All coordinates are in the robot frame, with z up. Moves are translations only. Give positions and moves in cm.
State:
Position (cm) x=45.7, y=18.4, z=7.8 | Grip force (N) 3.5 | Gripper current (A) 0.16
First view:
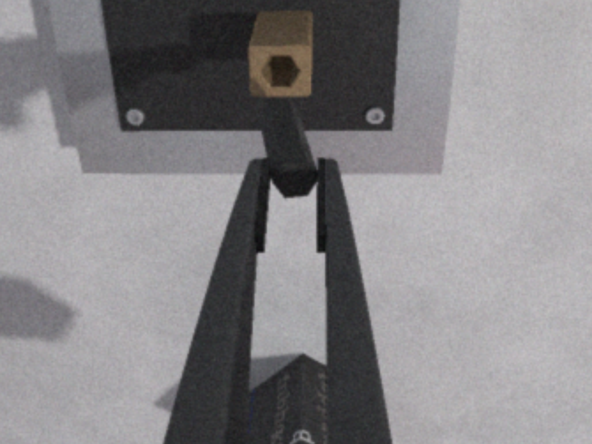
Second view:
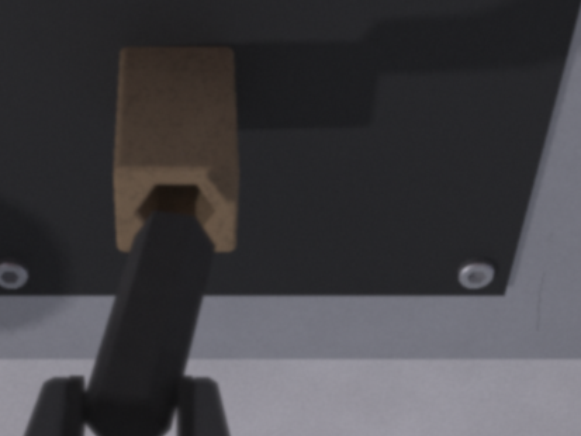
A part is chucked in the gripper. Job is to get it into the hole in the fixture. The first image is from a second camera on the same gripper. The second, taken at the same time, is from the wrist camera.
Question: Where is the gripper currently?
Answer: x=45.7, y=18.4, z=7.8

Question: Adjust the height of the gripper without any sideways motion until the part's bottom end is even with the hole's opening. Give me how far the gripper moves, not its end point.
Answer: x=0.0, y=0.0, z=-1.1

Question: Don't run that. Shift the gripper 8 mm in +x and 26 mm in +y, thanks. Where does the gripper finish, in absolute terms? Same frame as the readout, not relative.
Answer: x=46.5, y=21.0, z=7.8
